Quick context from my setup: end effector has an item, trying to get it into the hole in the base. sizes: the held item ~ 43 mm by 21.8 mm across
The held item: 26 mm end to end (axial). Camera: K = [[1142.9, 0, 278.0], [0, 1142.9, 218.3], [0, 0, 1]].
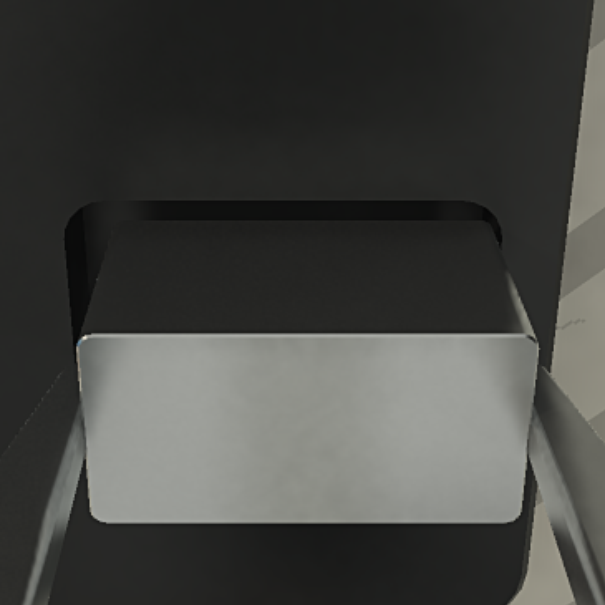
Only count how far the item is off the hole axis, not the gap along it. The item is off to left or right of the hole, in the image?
Right
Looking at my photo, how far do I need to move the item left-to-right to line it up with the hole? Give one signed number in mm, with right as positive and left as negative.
-2 mm
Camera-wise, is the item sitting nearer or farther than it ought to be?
nearer
